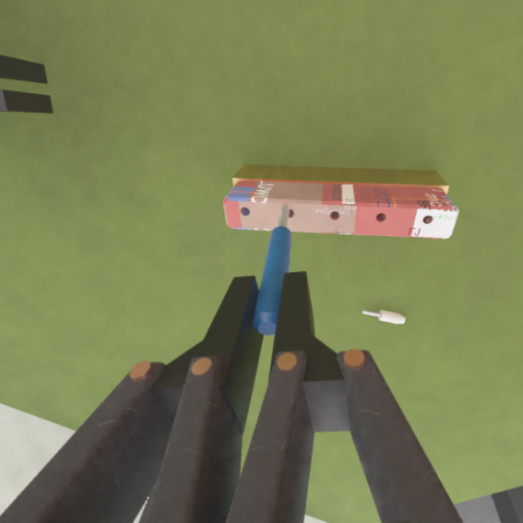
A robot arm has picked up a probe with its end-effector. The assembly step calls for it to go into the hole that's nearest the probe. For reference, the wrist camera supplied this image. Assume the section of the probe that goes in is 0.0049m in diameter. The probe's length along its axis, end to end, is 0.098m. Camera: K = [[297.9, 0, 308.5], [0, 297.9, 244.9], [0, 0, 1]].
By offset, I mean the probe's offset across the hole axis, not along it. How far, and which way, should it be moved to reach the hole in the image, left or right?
4 mm right
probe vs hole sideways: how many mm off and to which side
4 mm, left
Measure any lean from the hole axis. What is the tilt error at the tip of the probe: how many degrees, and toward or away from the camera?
4° away from the camera
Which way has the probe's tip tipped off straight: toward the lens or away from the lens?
Away from the lens, by 4°.
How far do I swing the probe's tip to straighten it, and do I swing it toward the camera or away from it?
4°, toward the camera
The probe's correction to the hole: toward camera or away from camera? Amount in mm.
Away from camera, 5 mm.
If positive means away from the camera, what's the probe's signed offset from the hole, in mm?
-5 mm
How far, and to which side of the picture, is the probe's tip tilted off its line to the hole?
4° to the left
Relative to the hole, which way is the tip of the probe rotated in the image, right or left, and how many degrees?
Left, 4 degrees
